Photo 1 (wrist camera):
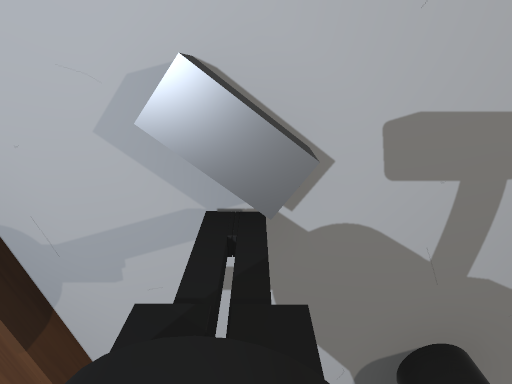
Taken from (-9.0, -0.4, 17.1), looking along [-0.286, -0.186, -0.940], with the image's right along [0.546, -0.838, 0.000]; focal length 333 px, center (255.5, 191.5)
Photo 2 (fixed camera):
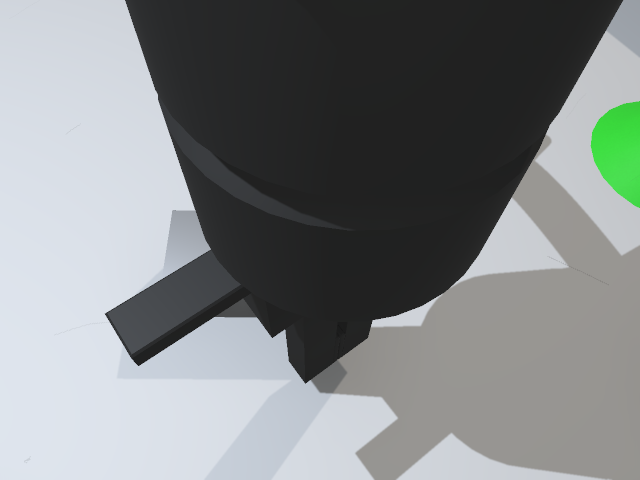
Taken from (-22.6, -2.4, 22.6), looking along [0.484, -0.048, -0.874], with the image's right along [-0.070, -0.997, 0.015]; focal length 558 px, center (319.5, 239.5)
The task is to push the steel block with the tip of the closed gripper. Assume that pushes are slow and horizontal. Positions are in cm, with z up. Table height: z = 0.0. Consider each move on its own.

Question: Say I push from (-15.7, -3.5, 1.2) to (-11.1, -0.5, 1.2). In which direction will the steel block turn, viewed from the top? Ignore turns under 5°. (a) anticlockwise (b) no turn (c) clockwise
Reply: a

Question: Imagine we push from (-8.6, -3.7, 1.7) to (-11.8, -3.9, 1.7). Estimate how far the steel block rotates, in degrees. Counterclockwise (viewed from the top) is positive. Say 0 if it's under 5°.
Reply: -32

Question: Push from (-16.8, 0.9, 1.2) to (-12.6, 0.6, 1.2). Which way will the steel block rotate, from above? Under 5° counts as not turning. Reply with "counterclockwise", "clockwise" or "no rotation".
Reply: clockwise
